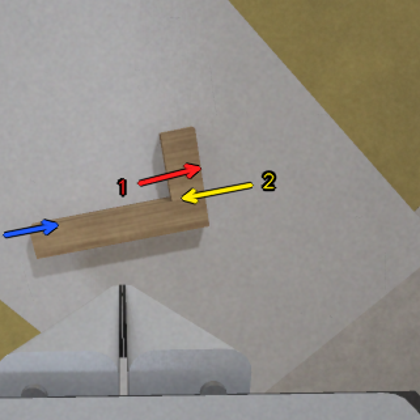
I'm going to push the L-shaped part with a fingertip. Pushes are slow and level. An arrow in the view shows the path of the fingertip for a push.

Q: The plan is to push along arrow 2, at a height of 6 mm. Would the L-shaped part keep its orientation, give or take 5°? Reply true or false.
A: true

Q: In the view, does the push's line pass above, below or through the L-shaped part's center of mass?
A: Through it

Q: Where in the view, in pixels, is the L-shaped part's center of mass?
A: [135, 208]

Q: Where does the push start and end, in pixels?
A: From [250, 185] to [184, 198]
